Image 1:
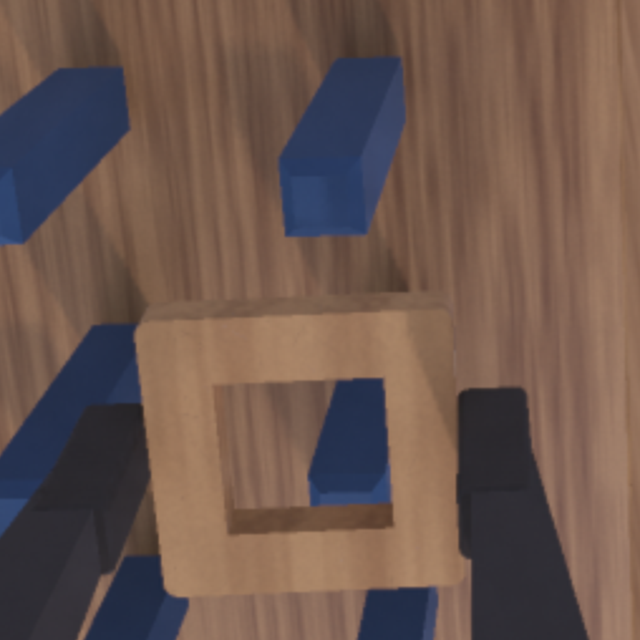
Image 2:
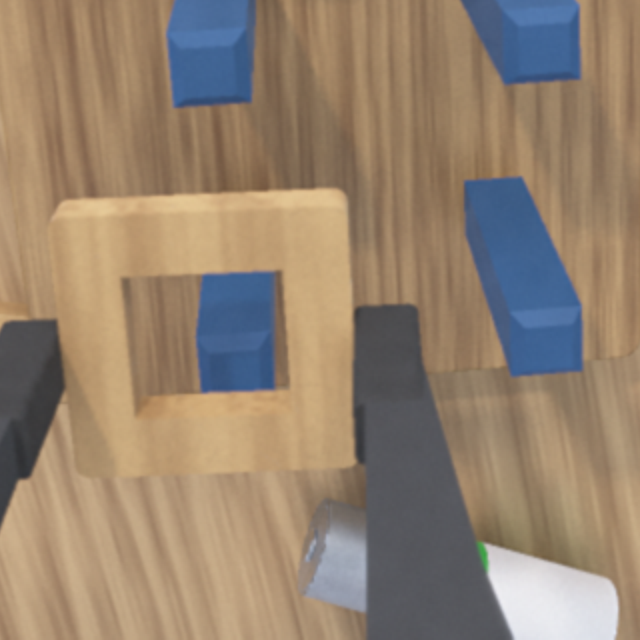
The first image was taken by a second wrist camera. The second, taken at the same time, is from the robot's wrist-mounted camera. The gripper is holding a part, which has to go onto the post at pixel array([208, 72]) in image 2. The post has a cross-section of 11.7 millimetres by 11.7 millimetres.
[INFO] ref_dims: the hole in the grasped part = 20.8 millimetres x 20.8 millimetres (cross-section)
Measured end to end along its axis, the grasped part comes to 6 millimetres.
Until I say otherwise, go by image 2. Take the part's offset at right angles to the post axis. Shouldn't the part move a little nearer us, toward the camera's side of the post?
Yes
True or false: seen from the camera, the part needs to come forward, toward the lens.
True
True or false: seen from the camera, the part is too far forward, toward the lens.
False
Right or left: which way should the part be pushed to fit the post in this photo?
It should be pushed to the left.
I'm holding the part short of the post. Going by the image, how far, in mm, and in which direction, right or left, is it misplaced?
4.4 mm, right
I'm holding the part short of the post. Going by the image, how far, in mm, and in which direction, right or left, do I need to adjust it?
4.4 mm, left
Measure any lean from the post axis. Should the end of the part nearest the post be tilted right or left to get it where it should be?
left
